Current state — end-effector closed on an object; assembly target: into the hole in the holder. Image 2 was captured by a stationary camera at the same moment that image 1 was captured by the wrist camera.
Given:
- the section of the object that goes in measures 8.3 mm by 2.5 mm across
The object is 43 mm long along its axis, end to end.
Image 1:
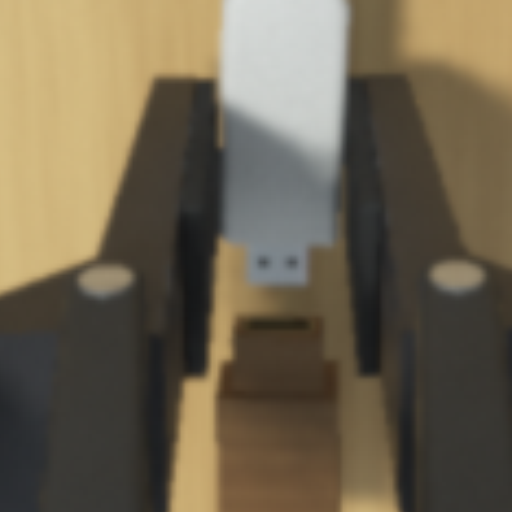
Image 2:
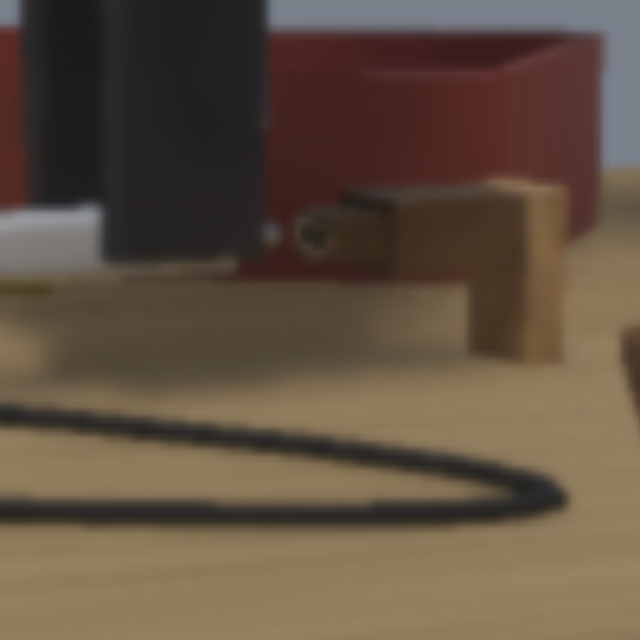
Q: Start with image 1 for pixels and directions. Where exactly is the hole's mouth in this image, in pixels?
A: (278, 325)
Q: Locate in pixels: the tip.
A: (276, 281)
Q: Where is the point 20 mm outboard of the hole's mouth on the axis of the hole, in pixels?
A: (277, 181)
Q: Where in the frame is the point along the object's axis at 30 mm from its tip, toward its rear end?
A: (284, 57)
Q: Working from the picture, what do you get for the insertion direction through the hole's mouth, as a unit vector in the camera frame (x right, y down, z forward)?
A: [0.00, 0.95, 0.32]
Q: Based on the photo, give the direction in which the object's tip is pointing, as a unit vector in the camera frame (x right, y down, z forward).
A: [-0.04, 0.95, 0.32]
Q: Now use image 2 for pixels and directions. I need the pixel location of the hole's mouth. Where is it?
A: (312, 236)
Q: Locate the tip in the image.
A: (266, 234)
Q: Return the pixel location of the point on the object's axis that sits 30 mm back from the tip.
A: (52, 245)
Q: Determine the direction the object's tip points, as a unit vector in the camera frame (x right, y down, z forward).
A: [0.94, -0.10, 0.33]
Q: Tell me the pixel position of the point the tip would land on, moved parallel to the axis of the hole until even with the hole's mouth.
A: (312, 231)
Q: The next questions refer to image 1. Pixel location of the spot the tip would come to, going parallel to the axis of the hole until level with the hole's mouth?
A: (277, 327)
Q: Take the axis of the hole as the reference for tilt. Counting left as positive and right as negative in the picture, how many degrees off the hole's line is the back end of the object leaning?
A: -2°
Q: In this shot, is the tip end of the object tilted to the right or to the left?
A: It's tilted to the left.
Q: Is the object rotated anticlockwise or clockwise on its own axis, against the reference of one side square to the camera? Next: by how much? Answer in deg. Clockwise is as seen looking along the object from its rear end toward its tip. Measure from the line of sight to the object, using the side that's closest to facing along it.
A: Hard to tell from this view: probably between 24° clockwise and 7° anticlockwise. A closer look or another angle would help.
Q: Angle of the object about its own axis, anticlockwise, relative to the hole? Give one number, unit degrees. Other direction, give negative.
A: 3
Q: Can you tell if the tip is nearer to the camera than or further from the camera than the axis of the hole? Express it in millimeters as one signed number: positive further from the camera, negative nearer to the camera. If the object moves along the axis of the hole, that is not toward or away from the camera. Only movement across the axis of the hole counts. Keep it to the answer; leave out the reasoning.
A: -1
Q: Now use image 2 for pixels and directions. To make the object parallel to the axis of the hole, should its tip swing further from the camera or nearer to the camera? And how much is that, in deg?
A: Further, 2°
